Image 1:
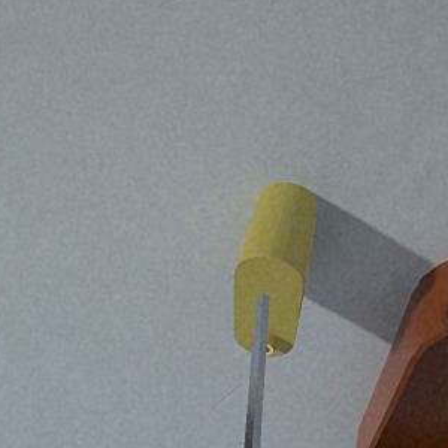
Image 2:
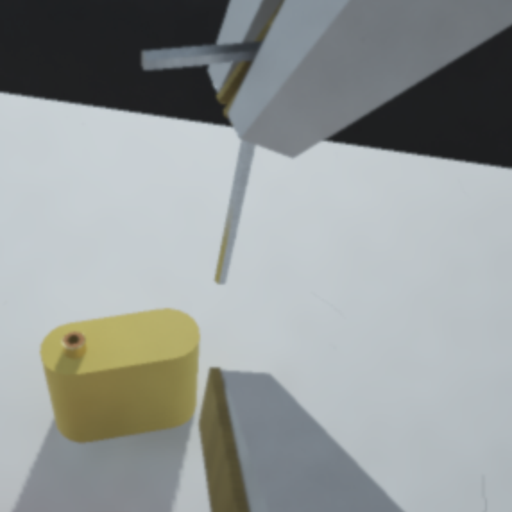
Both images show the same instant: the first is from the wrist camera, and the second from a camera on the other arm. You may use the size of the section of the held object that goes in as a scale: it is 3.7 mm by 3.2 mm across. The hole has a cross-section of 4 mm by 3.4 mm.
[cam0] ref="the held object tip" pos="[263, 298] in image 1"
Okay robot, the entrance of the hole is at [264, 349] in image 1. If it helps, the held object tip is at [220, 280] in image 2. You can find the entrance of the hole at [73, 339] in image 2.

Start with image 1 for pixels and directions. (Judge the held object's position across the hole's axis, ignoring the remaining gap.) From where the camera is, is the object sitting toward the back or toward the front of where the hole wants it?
front
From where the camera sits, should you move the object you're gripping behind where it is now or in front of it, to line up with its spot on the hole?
Behind
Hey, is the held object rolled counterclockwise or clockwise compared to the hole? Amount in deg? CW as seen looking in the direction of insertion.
Can't tell exactly from this view: somewhere between 18° clockwise and 14° counterclockwise. A closer look or another angle would help.
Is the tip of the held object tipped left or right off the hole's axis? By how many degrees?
7° left
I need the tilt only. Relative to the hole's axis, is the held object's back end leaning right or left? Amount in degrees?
7° right
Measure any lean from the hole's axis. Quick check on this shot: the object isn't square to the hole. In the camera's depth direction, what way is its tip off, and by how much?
Away from the camera, 3°
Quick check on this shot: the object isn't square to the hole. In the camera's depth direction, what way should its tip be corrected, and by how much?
Toward the camera, 3°
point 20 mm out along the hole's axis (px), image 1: [252, 402]
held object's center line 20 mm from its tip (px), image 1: [258, 364]
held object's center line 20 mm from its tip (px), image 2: [231, 227]
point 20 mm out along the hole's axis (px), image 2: [65, 288]
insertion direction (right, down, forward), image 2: [0.06, 0.72, 0.70]
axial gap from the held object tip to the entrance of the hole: 14.6 mm
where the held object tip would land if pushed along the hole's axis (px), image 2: [217, 317]
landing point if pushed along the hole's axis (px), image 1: [273, 256]
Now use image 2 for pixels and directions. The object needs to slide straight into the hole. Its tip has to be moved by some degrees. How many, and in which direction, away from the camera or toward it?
7 degrees, toward the camera.
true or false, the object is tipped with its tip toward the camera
false
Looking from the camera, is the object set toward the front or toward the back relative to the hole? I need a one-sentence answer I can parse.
It is set toward the back.
